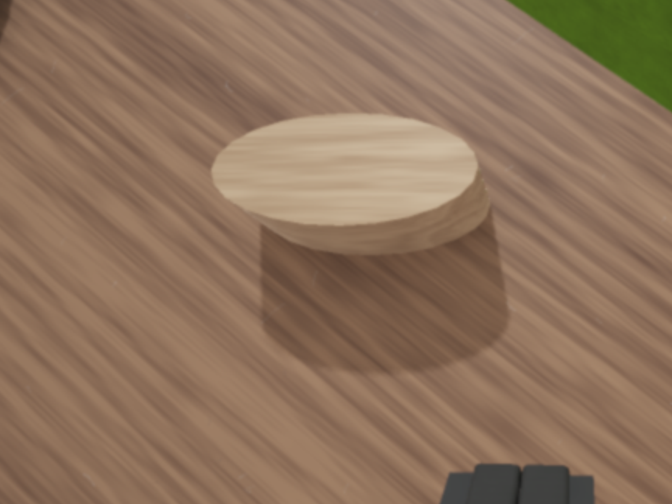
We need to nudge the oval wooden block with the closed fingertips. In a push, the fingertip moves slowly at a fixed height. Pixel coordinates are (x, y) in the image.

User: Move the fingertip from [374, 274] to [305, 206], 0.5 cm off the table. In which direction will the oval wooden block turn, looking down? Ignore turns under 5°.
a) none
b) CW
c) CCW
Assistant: b
